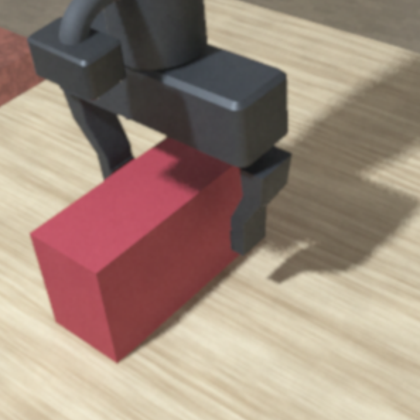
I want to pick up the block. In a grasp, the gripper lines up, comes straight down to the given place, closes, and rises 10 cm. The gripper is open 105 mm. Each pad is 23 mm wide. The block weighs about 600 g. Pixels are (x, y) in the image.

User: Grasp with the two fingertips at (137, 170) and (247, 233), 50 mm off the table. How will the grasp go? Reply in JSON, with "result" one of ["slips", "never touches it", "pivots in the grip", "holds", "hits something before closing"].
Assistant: {"result": "holds"}
